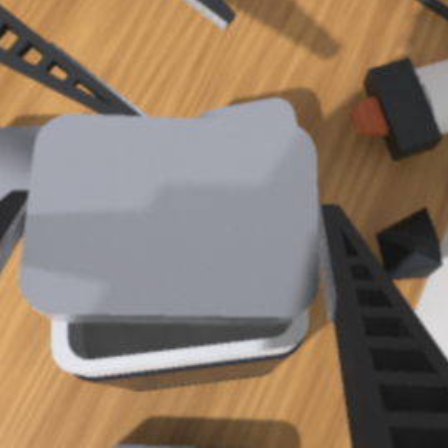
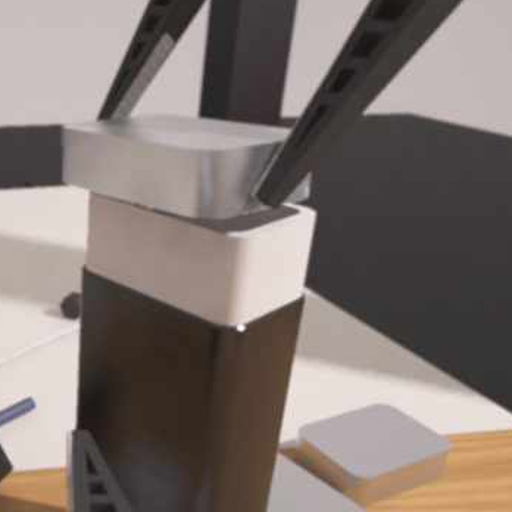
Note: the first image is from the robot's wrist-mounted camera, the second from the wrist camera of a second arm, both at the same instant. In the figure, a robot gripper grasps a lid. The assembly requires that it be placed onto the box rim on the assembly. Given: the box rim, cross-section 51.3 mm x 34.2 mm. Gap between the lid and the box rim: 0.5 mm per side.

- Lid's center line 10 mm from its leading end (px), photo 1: [174, 217]
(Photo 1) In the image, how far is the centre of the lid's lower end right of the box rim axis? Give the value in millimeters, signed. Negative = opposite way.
-0.8
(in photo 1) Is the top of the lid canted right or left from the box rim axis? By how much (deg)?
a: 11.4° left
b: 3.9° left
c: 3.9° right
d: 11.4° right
c
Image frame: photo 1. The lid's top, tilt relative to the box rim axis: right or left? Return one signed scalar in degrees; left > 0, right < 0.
-3.9
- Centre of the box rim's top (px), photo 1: [177, 271]
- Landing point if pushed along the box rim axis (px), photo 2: [177, 205]
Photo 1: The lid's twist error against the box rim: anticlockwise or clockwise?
The twist error is clockwise.
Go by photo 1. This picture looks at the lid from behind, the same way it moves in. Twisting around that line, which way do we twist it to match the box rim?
Counterclockwise.
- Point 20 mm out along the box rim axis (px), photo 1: [171, 255]
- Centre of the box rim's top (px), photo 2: [198, 200]
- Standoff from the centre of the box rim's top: 4.4 mm
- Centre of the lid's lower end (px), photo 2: [178, 188]
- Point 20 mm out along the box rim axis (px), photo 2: [206, 121]
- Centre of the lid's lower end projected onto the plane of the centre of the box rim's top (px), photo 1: [175, 231]
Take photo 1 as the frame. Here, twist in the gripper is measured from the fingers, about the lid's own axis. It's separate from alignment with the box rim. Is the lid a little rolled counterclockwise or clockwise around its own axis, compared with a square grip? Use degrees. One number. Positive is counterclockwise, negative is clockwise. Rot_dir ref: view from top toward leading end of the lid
2.0
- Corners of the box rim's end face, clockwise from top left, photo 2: [80, 189], [164, 171], [323, 212], [243, 240]
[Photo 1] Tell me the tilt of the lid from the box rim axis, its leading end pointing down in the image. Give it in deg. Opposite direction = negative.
0.5
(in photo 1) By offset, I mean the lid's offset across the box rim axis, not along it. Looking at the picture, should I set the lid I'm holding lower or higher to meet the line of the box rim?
lower
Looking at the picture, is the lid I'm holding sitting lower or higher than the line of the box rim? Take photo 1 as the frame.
higher
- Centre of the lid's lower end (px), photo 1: [174, 227]
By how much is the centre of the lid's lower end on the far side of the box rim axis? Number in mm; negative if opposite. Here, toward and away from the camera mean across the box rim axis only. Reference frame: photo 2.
-6.4
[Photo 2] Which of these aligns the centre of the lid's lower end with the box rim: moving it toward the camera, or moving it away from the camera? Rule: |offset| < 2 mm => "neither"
Away
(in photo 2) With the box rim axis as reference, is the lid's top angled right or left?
Left
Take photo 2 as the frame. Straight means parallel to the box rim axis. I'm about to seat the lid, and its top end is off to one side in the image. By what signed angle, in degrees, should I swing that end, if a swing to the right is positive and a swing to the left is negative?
3.2°
